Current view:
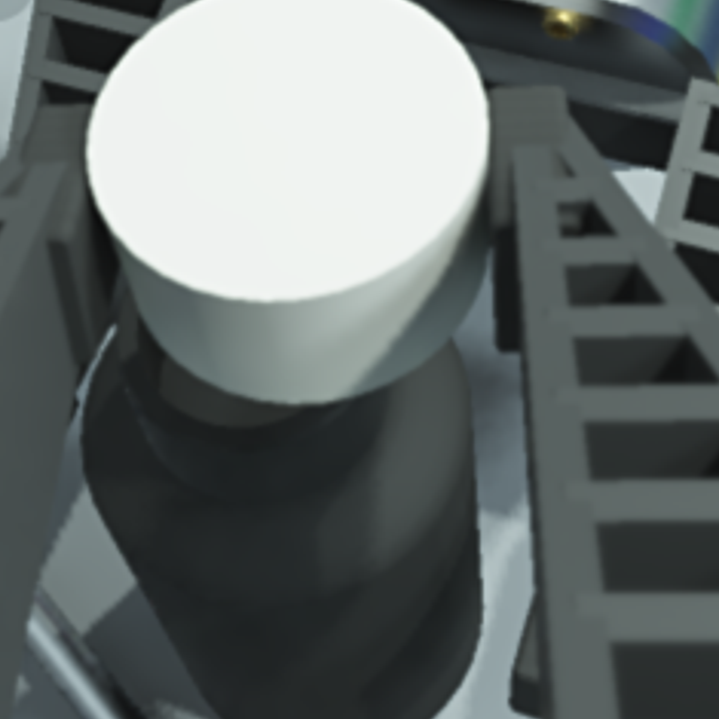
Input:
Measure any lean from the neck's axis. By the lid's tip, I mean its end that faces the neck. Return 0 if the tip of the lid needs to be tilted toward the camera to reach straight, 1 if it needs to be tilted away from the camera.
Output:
1
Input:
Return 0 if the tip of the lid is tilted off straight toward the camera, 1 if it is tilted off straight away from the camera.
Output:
0
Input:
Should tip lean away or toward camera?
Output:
away
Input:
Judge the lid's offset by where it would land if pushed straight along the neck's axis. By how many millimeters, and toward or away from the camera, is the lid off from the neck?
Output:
7.2 mm toward the camera.
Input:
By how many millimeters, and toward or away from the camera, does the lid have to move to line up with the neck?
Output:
7.2 mm away from the camera.
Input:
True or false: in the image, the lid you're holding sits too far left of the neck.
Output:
False
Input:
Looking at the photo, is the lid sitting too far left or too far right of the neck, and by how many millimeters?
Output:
Too far right, 8.9 mm
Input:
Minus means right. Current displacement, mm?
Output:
-8.9 mm
